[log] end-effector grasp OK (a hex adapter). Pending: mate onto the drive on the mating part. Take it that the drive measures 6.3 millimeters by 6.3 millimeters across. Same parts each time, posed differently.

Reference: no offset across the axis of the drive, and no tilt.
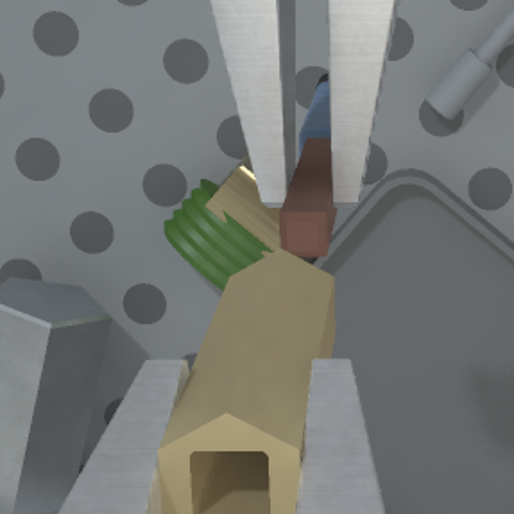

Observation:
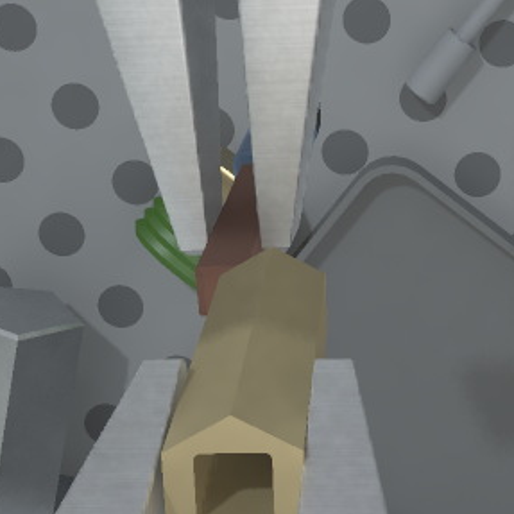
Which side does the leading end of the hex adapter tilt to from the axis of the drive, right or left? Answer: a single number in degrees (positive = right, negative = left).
-1
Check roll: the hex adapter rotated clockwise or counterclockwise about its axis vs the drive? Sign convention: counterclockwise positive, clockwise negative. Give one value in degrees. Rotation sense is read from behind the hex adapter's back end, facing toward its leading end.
-2
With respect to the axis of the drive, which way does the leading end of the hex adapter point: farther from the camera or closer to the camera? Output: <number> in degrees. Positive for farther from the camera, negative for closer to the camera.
+2
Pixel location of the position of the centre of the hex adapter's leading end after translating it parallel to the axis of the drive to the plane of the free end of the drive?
[275, 297]
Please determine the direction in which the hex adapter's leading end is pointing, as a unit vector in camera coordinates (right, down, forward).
[-0.04, -0.30, 0.95]

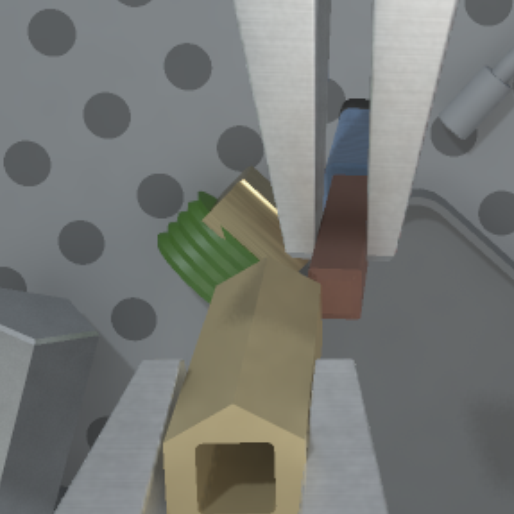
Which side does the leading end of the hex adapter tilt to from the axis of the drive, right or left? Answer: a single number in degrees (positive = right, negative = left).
-2
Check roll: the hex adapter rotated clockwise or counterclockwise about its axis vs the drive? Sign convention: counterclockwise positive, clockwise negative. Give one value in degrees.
+2
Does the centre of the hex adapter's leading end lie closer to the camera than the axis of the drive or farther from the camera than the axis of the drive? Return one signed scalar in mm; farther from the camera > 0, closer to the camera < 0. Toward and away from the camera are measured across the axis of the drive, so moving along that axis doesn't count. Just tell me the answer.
+2.9
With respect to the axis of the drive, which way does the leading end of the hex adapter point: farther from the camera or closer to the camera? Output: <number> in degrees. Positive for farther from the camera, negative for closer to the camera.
+3
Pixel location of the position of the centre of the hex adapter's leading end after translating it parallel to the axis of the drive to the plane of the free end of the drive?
[272, 305]
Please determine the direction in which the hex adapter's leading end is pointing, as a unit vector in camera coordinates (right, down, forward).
[-0.06, -0.25, 0.97]

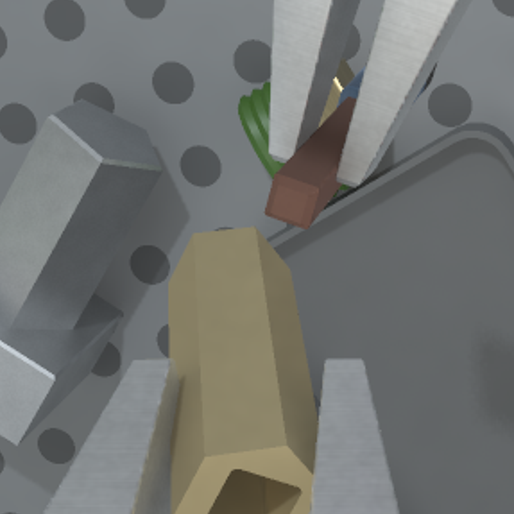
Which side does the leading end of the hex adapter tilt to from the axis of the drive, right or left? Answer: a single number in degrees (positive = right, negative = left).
-21
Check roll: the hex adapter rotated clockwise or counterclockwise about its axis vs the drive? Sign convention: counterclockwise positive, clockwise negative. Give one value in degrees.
-12
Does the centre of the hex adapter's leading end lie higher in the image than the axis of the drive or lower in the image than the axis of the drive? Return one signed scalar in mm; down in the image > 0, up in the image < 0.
0.0
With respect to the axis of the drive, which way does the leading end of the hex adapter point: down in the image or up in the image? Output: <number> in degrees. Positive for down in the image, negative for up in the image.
-6
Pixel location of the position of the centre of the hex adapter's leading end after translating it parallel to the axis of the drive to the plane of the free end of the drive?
[289, 204]
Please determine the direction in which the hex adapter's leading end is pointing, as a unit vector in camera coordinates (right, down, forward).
[-0.19, -0.42, 0.89]

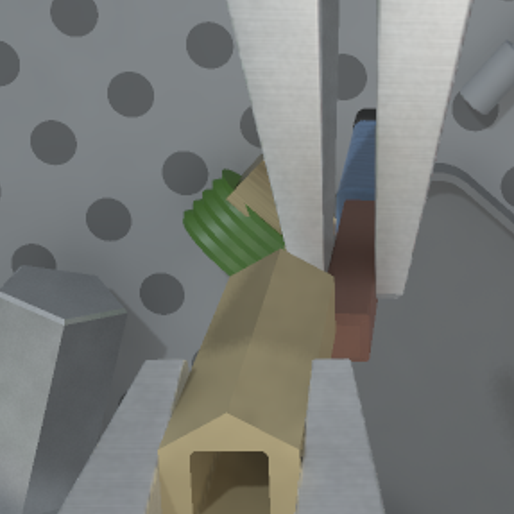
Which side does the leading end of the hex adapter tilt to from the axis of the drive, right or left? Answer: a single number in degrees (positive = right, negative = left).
0
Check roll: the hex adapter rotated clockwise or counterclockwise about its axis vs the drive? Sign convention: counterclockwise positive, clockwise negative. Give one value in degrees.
+1
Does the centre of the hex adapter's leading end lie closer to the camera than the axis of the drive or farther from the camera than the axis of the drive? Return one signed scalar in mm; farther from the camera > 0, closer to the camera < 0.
-4.6
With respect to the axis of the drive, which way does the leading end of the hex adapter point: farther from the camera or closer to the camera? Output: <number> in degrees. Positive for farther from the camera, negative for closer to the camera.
+3
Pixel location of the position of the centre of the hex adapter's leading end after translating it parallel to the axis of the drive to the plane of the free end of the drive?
[286, 292]
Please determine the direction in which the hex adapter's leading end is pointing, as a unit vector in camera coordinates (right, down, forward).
[-0.01, -0.29, 0.96]
